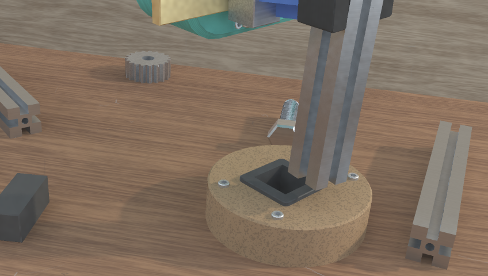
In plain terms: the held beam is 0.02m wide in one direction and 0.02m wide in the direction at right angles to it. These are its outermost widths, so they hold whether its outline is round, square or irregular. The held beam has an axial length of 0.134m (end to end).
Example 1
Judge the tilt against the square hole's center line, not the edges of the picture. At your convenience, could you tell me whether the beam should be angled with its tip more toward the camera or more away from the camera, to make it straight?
Away

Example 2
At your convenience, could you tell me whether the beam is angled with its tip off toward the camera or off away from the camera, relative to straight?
Toward

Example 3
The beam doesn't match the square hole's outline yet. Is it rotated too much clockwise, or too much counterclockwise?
It's rotated too much clockwise.

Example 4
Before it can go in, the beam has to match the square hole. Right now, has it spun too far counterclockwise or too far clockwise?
clockwise

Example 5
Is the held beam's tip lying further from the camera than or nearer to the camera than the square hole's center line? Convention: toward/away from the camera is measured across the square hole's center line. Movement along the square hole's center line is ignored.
nearer

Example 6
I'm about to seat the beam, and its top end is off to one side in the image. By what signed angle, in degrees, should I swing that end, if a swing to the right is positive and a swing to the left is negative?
-2°

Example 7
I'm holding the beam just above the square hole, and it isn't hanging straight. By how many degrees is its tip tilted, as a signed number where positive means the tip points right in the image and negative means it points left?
-2°
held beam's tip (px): [316, 176]
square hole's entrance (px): [283, 178]
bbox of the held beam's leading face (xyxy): [287, 163, 346, 190]
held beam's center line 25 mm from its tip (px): [325, 129]
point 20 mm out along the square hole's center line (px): [287, 143]
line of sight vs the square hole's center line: 61°
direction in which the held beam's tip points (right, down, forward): [-0.11, 0.90, 0.42]
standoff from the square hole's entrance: 10.5 mm
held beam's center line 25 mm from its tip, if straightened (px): [323, 129]
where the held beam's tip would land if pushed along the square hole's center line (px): [314, 195]
